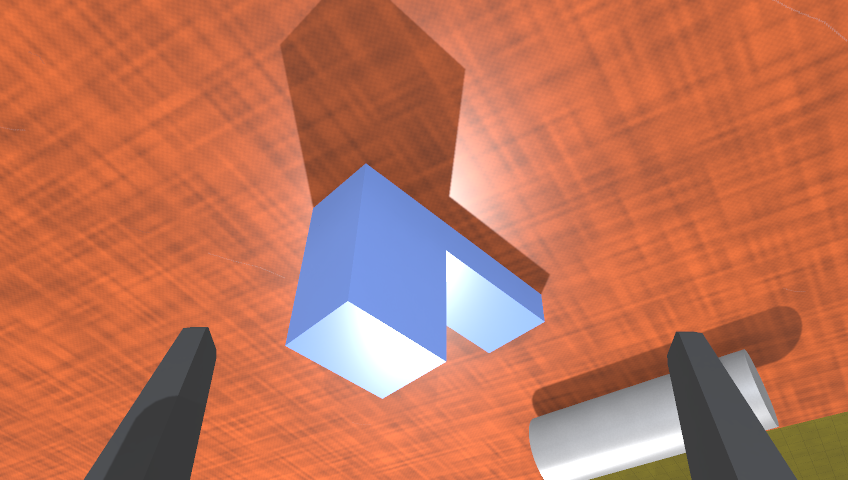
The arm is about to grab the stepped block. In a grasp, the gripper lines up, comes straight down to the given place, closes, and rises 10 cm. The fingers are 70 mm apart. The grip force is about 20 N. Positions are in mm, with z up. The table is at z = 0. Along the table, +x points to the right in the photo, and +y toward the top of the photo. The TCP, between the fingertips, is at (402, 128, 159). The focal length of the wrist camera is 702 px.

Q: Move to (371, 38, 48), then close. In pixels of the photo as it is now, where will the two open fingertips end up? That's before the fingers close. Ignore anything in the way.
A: (252, 246) and (448, 247)

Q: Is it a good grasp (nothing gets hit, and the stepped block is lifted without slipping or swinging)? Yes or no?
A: No

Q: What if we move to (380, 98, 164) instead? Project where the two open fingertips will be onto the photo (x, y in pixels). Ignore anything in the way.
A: (120, 463) and (510, 468)

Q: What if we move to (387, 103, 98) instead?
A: (231, 201) and (522, 202)

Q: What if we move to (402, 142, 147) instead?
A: (211, 219) and (676, 222)

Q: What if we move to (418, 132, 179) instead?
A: (289, 443) and (839, 450)
